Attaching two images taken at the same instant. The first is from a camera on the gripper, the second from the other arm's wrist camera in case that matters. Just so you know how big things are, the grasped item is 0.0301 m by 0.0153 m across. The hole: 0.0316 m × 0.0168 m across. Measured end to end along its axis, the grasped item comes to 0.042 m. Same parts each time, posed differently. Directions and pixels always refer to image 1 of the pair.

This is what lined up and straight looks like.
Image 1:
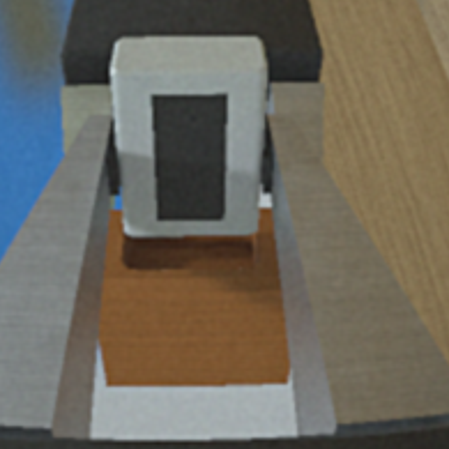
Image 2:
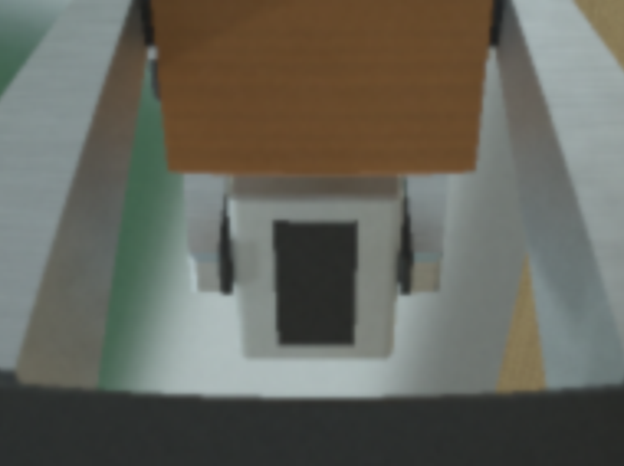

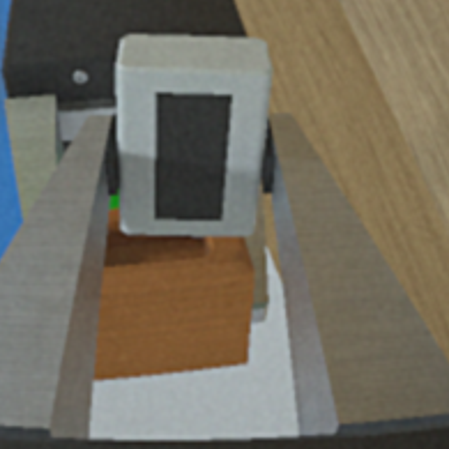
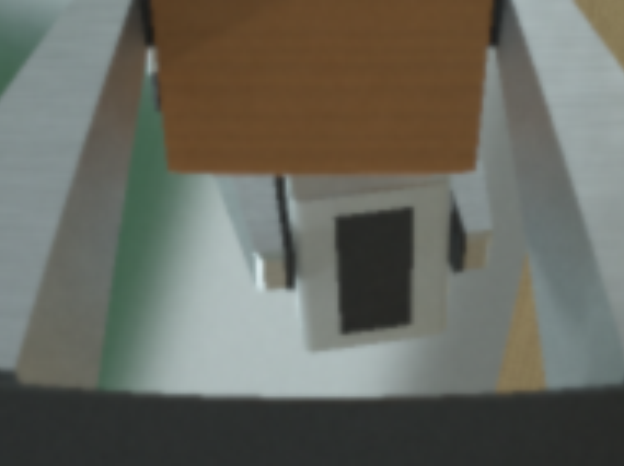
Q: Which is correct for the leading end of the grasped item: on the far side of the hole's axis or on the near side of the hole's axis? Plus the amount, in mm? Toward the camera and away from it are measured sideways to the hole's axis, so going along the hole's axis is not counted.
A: 8.9 mm to the near side
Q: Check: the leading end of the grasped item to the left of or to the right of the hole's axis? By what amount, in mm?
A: 10.2 mm right
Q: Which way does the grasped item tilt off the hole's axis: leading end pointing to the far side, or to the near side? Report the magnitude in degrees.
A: 0.3° to the near side
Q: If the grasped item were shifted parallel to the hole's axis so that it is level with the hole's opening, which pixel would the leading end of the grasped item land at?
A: [188, 260]
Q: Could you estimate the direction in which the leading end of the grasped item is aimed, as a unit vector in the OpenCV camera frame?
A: [-0.04, 0.84, 0.54]

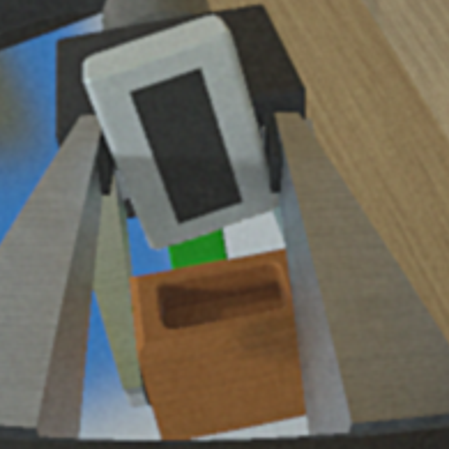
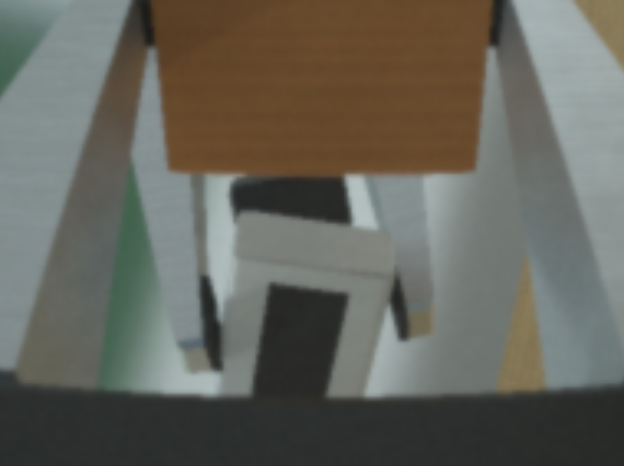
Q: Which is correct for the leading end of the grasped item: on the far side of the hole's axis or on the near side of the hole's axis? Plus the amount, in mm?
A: 0.0 mm
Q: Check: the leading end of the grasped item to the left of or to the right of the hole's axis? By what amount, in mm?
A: 0.1 mm left
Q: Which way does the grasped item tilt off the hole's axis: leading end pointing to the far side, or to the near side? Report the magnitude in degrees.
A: 5.1° to the near side
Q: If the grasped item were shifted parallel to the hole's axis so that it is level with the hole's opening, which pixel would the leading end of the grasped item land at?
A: [222, 294]
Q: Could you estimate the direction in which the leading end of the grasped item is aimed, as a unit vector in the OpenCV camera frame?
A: [0.28, 0.87, 0.41]

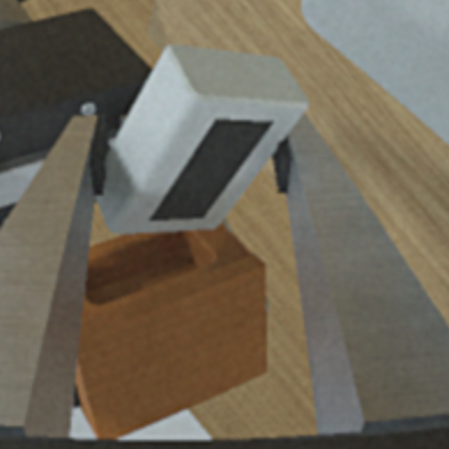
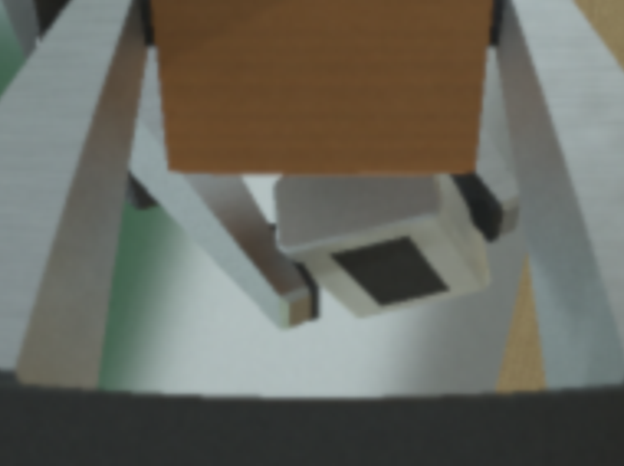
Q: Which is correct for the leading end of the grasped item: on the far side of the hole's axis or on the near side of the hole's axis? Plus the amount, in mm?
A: 6.0 mm to the far side
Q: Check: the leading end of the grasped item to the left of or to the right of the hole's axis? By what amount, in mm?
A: 4.8 mm right
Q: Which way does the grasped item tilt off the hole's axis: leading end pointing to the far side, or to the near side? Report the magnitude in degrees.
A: 17.6° to the far side
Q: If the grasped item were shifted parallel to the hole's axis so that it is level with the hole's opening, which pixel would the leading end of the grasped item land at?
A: [160, 244]
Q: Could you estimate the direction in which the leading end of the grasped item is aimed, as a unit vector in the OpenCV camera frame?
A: [-0.44, 0.69, 0.58]

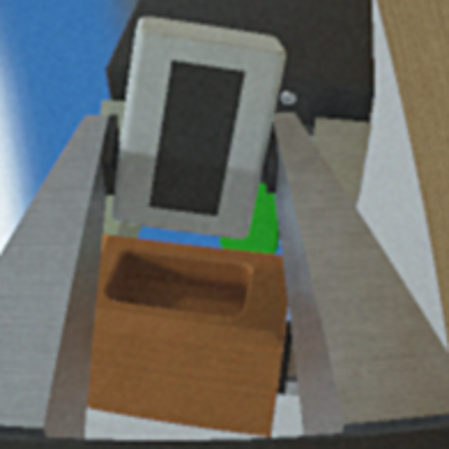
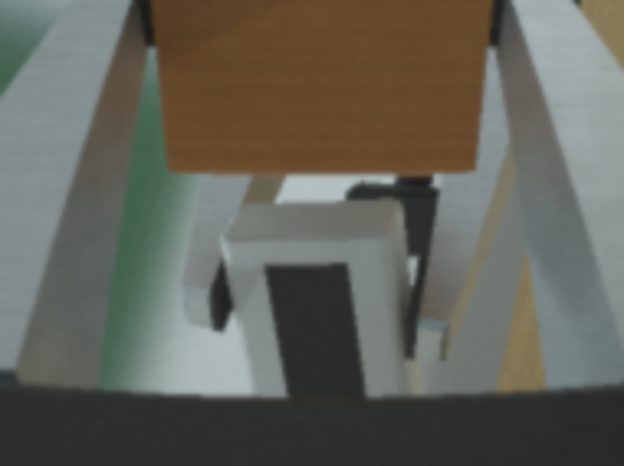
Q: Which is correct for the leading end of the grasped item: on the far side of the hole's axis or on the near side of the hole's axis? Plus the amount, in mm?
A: 5.9 mm to the far side
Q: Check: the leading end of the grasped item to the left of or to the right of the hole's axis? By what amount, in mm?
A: 0.7 mm right
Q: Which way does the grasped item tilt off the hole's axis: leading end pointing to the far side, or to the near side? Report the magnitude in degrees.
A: 13.6° to the near side
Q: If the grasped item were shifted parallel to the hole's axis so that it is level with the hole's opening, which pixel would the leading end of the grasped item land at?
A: [181, 263]
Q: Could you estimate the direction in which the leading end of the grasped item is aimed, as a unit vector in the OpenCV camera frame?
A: [-0.16, 0.94, 0.31]
